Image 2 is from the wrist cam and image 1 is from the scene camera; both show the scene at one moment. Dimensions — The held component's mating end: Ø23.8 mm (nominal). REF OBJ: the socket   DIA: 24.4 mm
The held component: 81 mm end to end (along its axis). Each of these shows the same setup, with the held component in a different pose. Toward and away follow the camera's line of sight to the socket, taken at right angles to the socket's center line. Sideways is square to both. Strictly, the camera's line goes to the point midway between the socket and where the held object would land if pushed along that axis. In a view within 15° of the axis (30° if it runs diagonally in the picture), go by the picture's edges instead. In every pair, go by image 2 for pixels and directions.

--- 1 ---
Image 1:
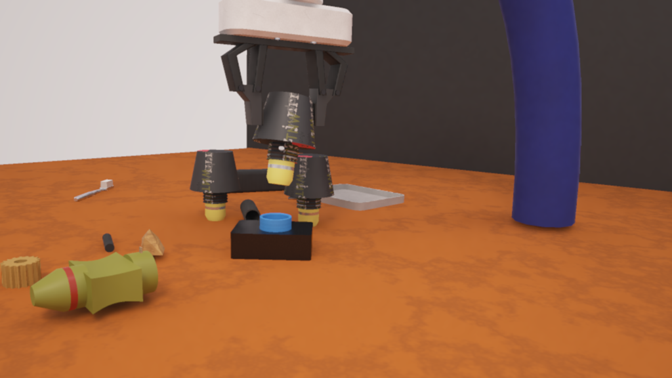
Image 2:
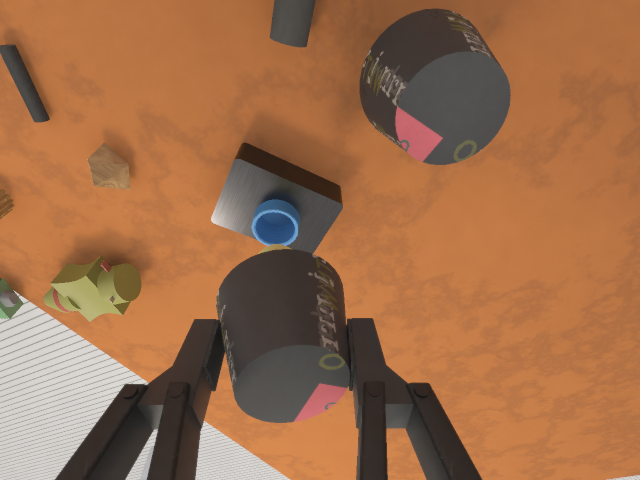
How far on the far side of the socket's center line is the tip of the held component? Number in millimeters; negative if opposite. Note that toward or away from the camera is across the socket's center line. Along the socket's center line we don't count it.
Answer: -2.3

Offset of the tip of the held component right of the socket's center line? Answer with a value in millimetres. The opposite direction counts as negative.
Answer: +2.9
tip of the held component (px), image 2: (275, 258)
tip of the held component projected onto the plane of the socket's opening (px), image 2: (280, 227)
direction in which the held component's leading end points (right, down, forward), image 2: [-0.18, -0.49, 0.85]

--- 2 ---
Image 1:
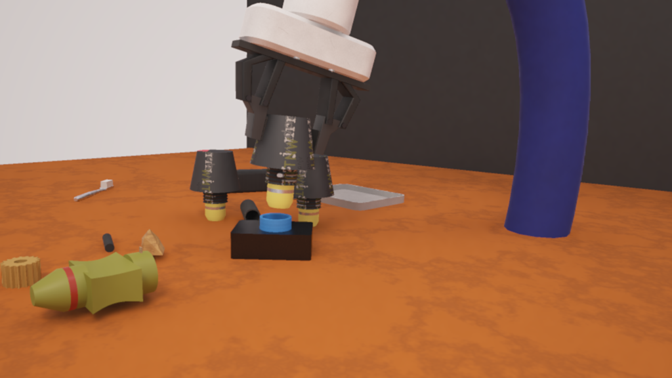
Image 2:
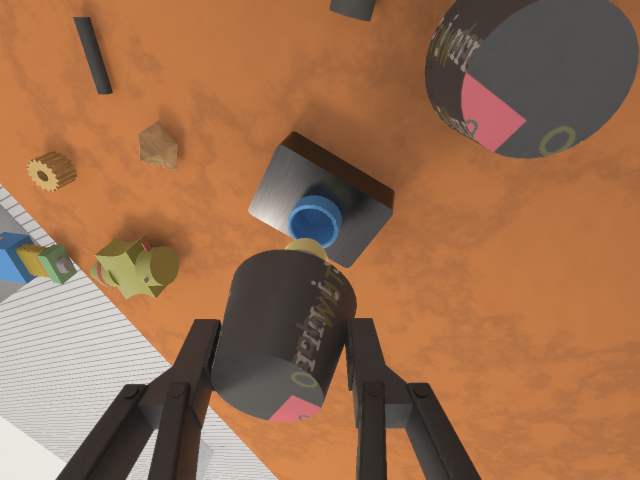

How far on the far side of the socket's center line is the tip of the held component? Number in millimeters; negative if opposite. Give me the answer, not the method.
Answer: +8.1
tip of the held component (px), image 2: (307, 252)
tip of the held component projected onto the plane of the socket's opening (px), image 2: (311, 240)
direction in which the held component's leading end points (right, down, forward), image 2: [0.15, -0.55, 0.82]

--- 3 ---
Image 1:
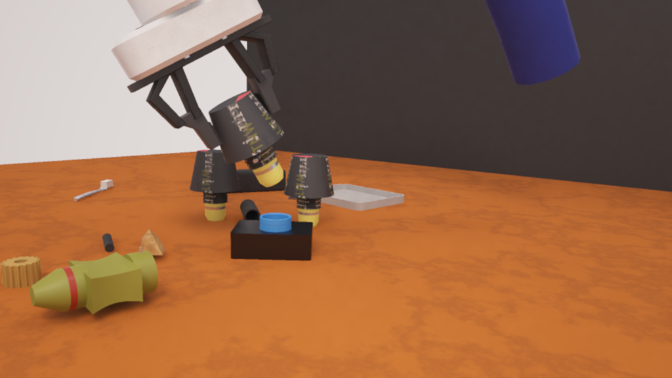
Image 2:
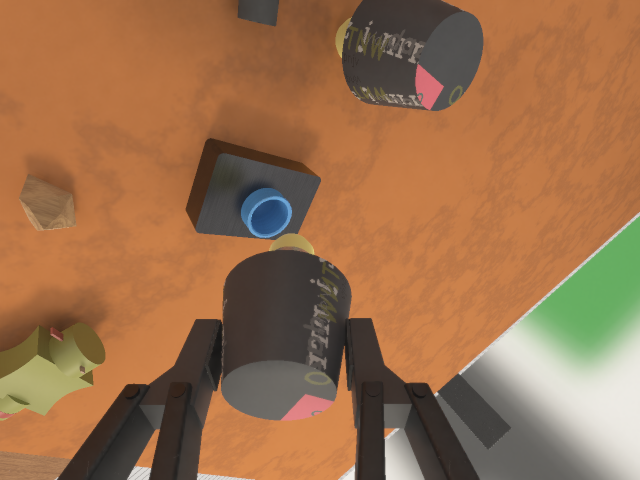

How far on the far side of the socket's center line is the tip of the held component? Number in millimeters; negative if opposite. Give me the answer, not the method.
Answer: -1.7

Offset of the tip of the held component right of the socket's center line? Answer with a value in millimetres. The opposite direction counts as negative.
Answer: -1.0
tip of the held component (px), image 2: (292, 247)
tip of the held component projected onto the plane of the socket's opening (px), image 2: (267, 217)
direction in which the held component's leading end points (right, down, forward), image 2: [0.00, -0.60, 0.80]

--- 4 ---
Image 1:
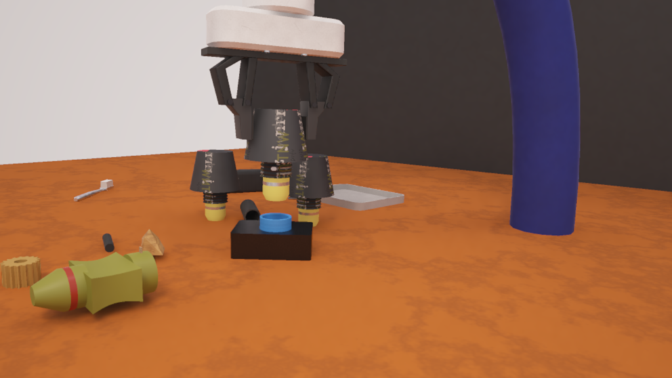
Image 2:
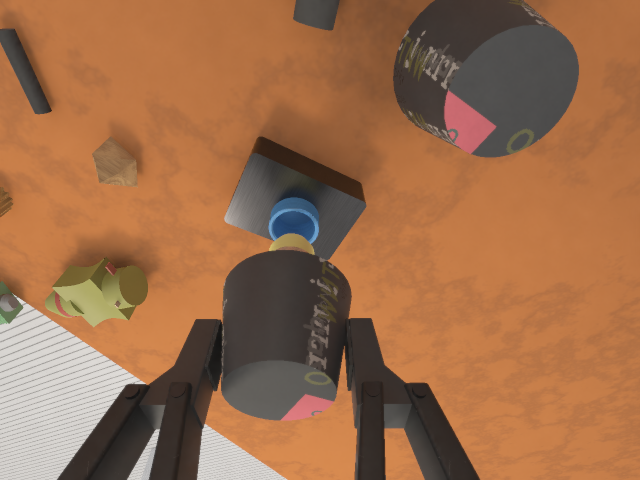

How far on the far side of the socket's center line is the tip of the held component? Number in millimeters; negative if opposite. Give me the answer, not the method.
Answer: 0.0

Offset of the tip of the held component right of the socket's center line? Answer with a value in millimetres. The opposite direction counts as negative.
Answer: 0.0
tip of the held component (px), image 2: (292, 247)
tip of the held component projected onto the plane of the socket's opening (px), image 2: (293, 229)
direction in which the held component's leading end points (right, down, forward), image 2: [0.00, -0.60, 0.80]

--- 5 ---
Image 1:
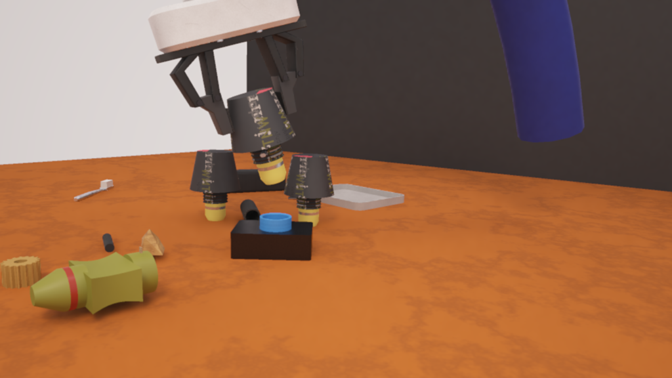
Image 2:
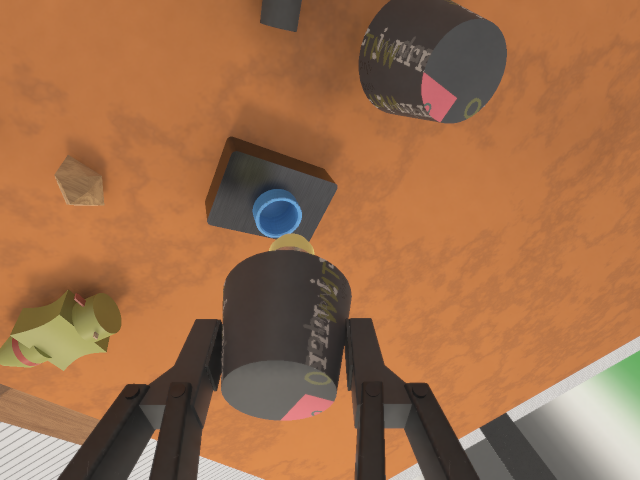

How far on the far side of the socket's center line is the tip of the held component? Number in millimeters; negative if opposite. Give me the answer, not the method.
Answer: -2.3
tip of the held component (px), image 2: (292, 247)
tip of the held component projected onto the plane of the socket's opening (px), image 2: (278, 215)
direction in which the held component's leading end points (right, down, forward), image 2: [0.00, -0.60, 0.80]
